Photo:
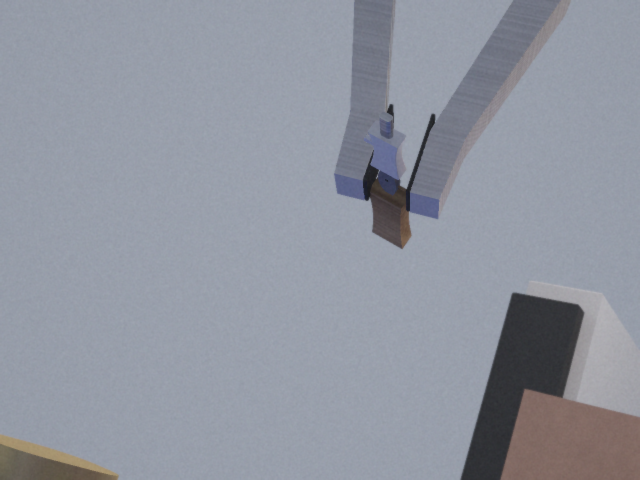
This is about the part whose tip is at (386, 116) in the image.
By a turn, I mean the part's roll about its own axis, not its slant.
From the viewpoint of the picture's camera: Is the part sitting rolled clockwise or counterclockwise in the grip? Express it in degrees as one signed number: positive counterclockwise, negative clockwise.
-16.0
